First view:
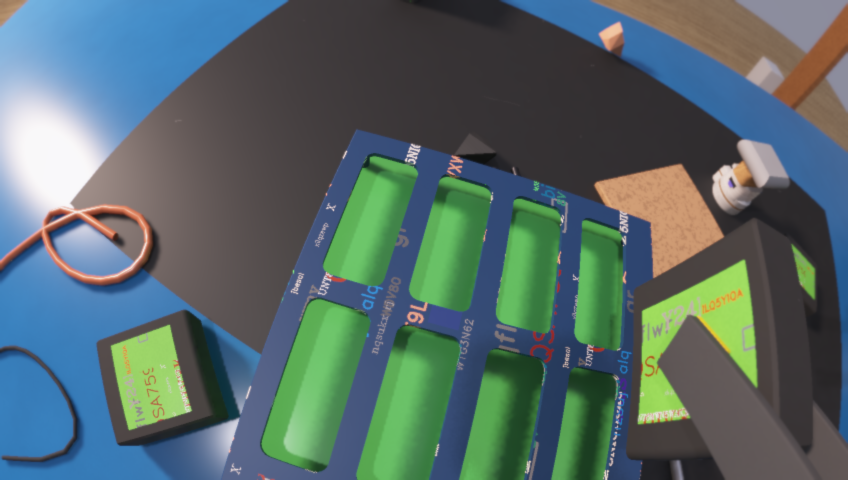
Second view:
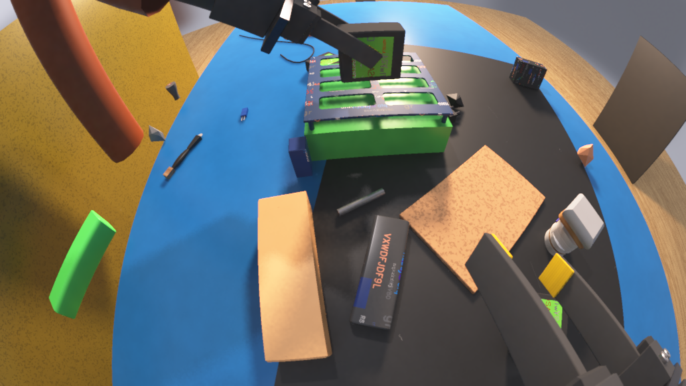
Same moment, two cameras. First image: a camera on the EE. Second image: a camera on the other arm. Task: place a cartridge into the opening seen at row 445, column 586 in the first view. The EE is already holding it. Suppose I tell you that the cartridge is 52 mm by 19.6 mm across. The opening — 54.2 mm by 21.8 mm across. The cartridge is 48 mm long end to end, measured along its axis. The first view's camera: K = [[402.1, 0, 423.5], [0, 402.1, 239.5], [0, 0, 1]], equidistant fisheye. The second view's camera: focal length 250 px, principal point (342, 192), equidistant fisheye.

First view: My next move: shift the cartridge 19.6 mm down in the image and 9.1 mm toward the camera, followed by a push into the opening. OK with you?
No. Swing the cartridge's rear end 5° toward the camera, pivoting on its leading end. Turn it 2° clockwise, as seen from its rear end. Then make that move, and push it straight in.
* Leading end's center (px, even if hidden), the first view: (654, 373)
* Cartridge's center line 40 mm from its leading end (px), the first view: (765, 339)
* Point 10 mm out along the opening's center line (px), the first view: (601, 444)
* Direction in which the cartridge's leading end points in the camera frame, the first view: [-0.22, 0.42, 0.88]
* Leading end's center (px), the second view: (369, 75)
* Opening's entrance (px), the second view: (347, 100)
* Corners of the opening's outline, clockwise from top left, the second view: (319, 96), (373, 92), (376, 105), (318, 109)
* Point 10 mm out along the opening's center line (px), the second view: (346, 91)
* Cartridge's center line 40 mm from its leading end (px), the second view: (370, 35)
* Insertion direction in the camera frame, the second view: [0.06, 0.56, 0.83]
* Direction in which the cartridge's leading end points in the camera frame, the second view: [0.05, 0.49, 0.87]
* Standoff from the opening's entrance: 29.1 mm
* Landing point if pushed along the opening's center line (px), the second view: (369, 101)
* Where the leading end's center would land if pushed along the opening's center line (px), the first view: (603, 387)
